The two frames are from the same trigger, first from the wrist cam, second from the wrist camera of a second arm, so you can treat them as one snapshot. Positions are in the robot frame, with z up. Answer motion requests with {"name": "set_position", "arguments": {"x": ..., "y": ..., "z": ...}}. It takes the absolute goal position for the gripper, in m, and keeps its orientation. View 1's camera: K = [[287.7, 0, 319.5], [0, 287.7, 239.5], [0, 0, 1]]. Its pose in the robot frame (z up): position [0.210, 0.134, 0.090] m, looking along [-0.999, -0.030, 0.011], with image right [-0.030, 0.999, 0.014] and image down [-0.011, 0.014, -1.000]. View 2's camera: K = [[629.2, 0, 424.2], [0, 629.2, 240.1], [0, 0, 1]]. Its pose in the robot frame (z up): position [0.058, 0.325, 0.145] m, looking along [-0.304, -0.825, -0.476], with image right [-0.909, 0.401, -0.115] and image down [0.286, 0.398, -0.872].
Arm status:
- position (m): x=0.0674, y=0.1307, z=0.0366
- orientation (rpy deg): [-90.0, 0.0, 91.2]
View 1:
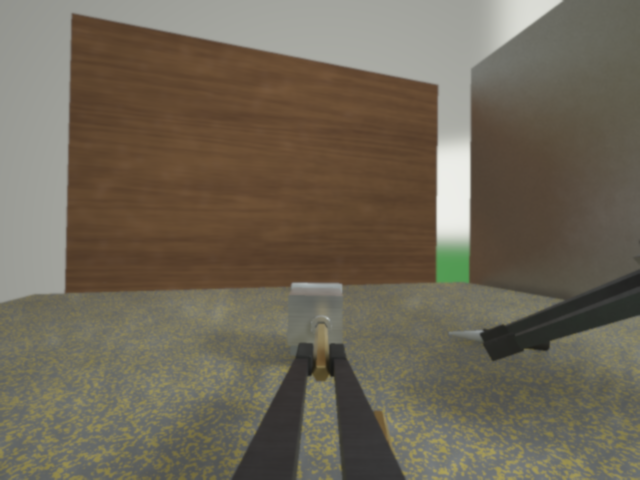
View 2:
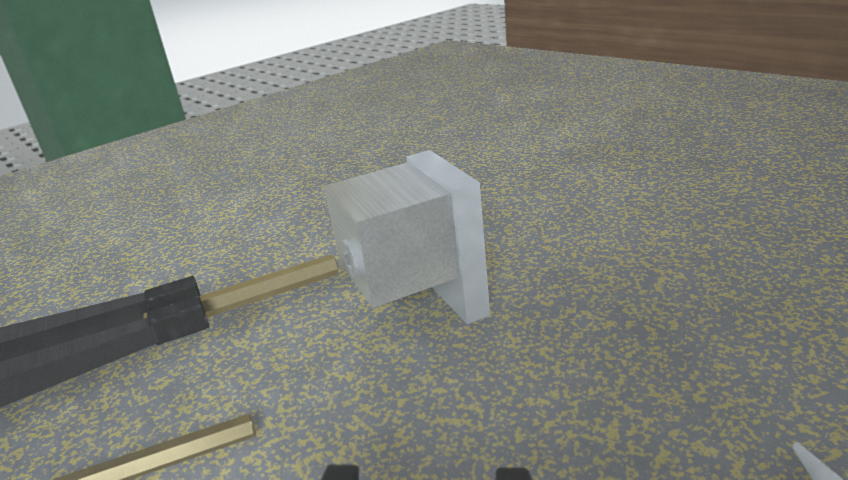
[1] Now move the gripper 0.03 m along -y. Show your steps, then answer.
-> Now at x=0.0674, y=0.1307, z=0.0366
Move by x=0.0000, y=-0.0300, z=0.0000
x: 0.0674 + 0.0000 = 0.0674
y: 0.1307 - 0.0300 = 0.1007
z: 0.0366 + 0.0000 = 0.0366
Answer: {"name": "set_position", "arguments": {"x": 0.0674, "y": 0.1007, "z": 0.0366}}

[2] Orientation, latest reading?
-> [-90.0, 0.0, 91.2]
